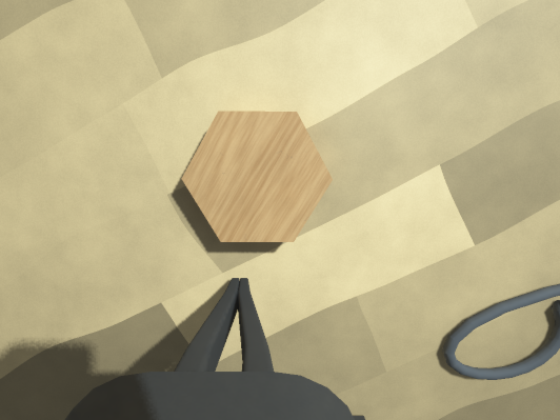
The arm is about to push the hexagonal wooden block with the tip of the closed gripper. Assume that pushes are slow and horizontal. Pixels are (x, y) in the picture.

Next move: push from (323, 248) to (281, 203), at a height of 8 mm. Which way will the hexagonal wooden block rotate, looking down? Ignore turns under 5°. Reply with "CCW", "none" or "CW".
none
